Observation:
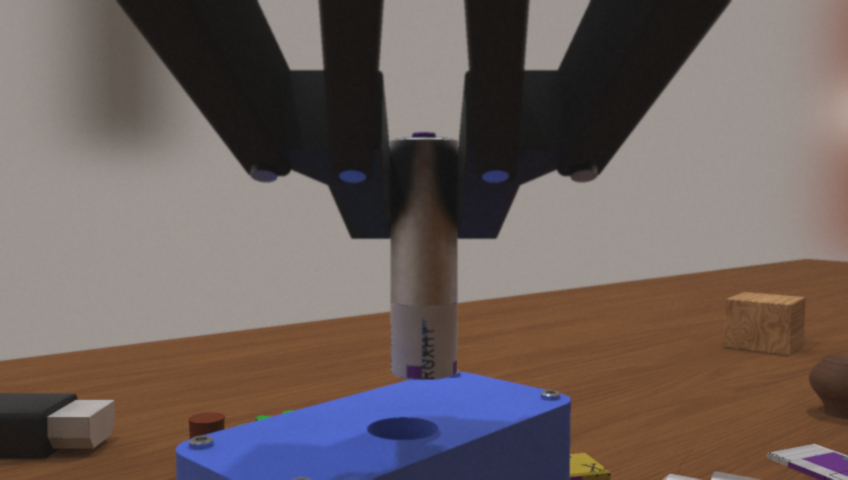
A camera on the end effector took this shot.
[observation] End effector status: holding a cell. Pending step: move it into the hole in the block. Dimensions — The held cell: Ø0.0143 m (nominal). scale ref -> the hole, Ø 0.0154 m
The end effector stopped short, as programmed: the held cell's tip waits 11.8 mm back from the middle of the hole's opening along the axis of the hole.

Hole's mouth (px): x=402, y=428
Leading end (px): x=423, y=372
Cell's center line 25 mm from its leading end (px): x=423, y=257
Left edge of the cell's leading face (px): x=390, y=372
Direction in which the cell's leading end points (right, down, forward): [0.00, 1.00, 0.07]
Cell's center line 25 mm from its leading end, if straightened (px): x=423, y=257

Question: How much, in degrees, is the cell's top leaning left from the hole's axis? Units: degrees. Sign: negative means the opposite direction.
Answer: 0

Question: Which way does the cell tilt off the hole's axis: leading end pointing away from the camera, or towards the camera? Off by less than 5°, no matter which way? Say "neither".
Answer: neither

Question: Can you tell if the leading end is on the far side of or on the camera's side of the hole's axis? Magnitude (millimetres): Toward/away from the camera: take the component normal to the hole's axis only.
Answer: 1.2 mm to the far side

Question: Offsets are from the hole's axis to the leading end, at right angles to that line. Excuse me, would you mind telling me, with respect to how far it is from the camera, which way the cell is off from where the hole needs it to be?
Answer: Too far from the camera

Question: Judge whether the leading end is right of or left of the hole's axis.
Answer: Right

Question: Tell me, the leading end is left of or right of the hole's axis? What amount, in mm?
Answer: 4.6 mm right
